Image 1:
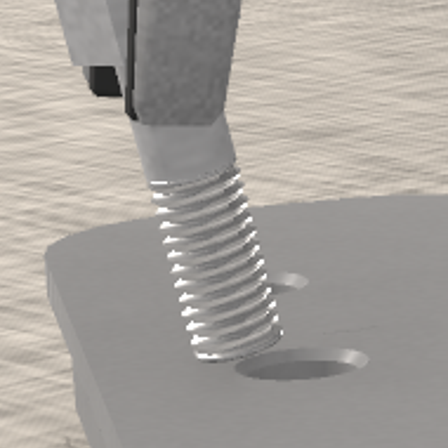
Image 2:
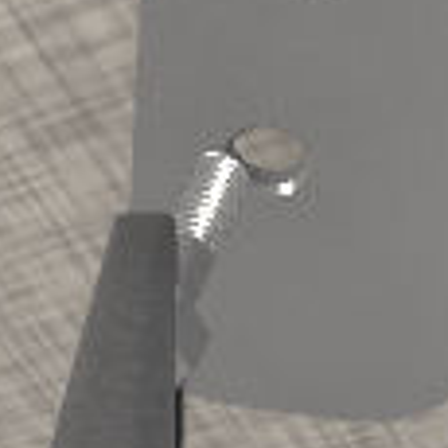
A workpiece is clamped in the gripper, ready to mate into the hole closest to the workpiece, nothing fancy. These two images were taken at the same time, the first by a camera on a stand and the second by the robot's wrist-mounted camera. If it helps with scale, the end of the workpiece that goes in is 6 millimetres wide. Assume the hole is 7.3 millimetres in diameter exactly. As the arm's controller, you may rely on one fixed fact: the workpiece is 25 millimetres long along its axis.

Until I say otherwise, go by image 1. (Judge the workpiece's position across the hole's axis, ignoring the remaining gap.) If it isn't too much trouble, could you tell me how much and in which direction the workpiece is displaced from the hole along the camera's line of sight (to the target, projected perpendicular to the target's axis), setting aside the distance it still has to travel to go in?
1.4 mm toward the camera
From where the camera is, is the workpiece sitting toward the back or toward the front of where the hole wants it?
front
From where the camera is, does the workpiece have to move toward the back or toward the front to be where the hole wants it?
back
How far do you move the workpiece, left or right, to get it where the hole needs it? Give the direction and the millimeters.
3.9 mm right
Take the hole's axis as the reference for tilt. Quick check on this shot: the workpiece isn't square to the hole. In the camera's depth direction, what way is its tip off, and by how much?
Away from the camera, 3°
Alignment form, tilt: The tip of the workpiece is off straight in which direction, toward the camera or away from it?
The tip is off straight by 3° away from the camera.
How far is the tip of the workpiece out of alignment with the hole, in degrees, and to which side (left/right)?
11 degrees, right
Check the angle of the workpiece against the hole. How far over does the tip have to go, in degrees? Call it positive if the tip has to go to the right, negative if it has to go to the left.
-11°
